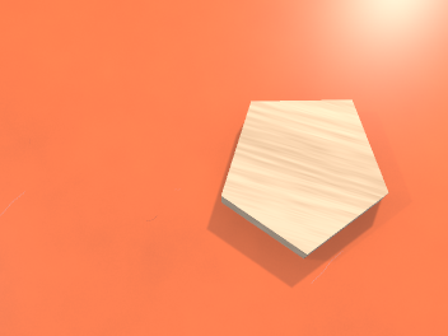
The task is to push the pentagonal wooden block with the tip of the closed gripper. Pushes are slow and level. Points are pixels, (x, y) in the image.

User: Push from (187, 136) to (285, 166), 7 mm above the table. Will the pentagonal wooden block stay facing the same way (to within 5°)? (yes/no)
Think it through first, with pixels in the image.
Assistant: In the image, it goes mostly right.
The center of mass is at (302, 172).
The push's line passes through the center of mass.
Pushing right, through the center of mass, slides it with almost no turn.
Answer: yes
